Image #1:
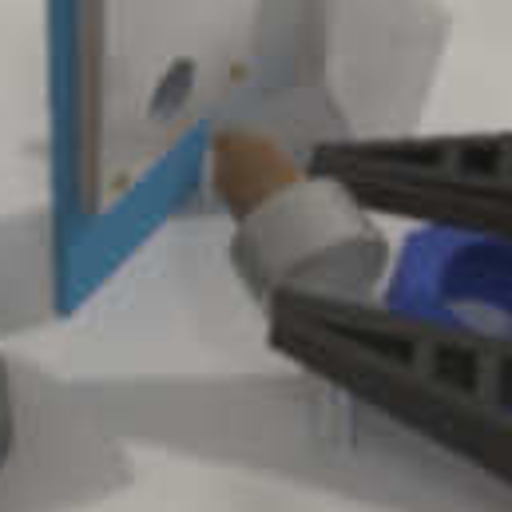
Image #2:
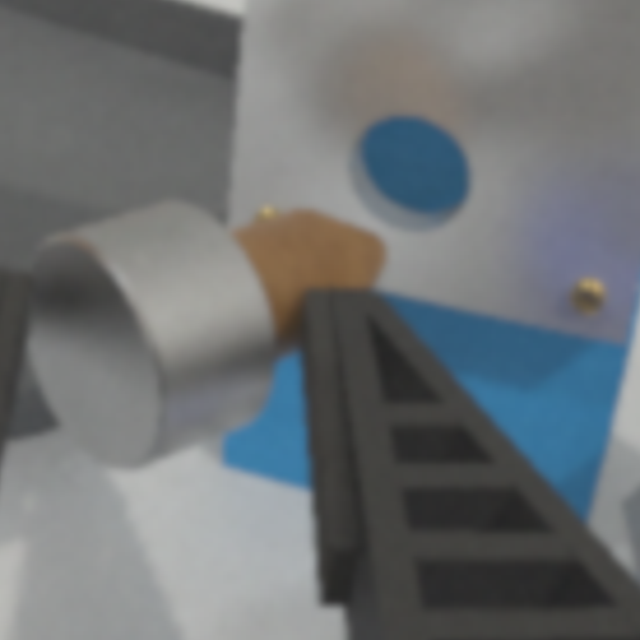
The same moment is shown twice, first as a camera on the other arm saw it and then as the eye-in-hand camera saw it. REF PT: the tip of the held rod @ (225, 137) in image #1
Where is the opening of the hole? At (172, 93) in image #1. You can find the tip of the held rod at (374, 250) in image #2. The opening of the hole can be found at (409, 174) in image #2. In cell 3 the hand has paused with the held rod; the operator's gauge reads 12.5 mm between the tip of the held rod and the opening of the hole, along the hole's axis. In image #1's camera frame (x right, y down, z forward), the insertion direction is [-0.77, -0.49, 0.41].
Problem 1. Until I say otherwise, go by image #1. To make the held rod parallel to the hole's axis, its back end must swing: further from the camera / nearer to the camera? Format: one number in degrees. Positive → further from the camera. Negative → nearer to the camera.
21
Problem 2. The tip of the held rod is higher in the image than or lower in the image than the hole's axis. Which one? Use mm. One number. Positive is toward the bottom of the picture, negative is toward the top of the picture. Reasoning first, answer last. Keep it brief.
Tip at (225, 137), hole at (172, 93)
Gap along the axis ≈ 12.5 mm
Pushed straight in, it lands at (170, 108)
Its miss has a component of 14.3 px toward the bottom of the picture
Scale that way ≈ 5.41 px/mm
Offset = 14.3 / 5.41 = 2.6 mm
Answer: 2.6
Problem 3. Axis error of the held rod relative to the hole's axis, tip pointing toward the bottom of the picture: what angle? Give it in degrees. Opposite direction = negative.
-21
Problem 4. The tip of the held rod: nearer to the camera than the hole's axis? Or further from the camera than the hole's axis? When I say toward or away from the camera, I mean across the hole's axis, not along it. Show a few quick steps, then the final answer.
Image #1: tip at (225, 137), hole at (172, 93)
Image #2: tip at (374, 250), hole at (409, 174)
Let g be the gap along the axis, d the offset away from image #1's camera, and s the offset downward in image #1
s ≈ 2.6 mm
In image #1 it looks 12.5 mm out along the axis: 0.92 g + 0.39 d = 12.5
In image #2 it looks 1.3 mm across the axis (right is positive): 0.91 d - 0.42 s = 1.3
Solving: g = 12.5 mm, d = 2.6 mm
Answer: further
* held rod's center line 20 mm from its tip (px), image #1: (277, 212)
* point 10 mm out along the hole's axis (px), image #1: (216, 116)
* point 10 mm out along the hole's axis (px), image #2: (385, 211)
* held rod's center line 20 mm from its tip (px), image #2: (231, 304)
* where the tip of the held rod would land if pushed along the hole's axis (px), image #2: (404, 203)
